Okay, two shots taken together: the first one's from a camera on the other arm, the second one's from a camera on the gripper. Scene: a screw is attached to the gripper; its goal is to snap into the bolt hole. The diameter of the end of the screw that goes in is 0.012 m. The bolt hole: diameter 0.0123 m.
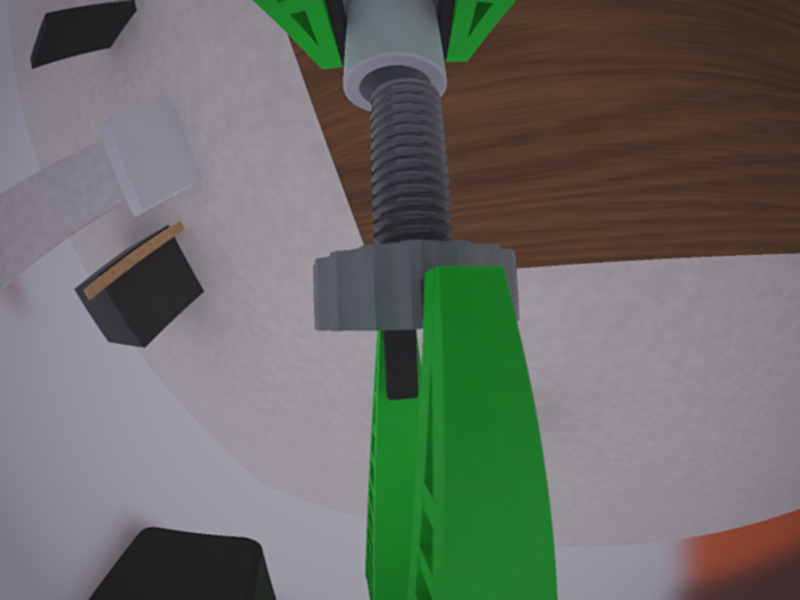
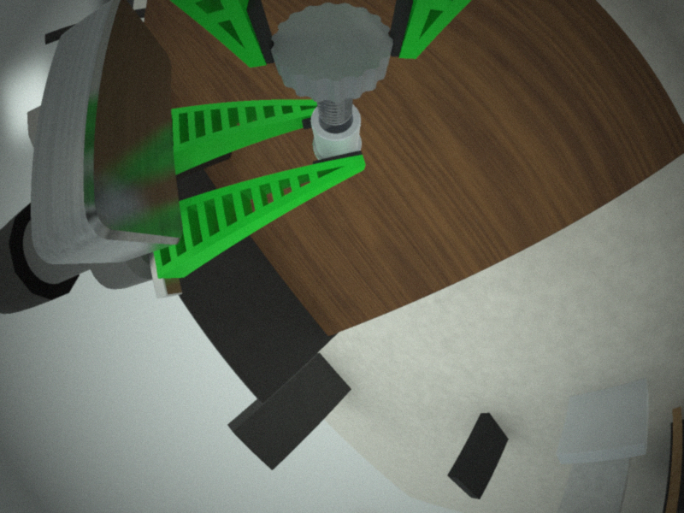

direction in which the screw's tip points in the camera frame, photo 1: [-0.04, -1.00, 0.05]
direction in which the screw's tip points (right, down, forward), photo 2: [0.00, 0.03, 1.00]
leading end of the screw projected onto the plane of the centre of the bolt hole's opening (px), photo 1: (404, 88)
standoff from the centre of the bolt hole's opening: 2 mm
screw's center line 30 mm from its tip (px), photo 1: (414, 272)
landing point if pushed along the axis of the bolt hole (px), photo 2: (335, 114)
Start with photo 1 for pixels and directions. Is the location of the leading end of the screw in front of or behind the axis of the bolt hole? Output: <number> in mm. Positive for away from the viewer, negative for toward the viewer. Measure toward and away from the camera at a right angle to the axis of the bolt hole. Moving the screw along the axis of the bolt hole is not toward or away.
0
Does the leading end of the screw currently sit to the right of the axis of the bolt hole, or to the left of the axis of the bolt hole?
right
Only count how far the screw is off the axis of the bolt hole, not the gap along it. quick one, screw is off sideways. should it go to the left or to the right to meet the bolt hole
to the left
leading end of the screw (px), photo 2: (335, 111)
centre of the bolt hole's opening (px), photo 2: (335, 118)
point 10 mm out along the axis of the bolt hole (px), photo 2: (335, 104)
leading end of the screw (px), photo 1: (405, 98)
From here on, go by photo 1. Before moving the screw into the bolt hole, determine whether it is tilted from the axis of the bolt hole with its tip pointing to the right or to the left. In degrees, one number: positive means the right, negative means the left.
0
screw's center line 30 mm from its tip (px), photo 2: (332, 56)
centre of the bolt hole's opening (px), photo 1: (395, 88)
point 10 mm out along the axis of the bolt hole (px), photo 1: (397, 135)
